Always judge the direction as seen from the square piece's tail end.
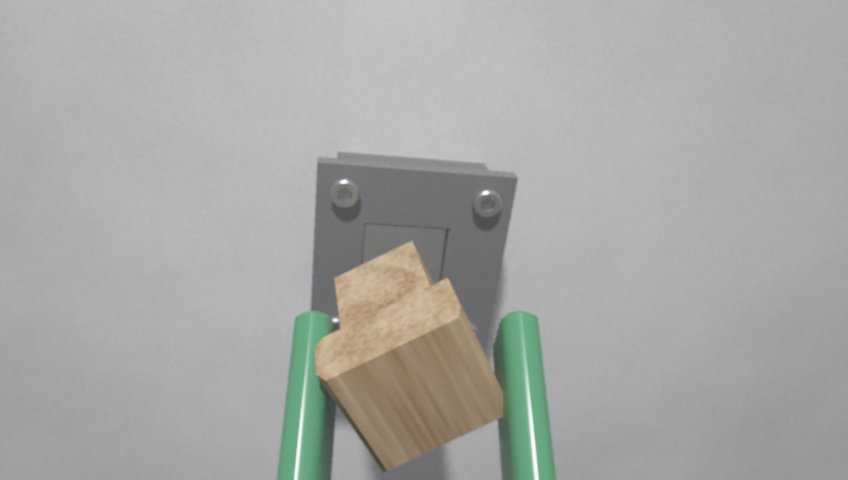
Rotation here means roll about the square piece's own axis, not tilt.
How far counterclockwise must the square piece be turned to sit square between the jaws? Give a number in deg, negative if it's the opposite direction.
-24
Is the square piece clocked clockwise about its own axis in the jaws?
No
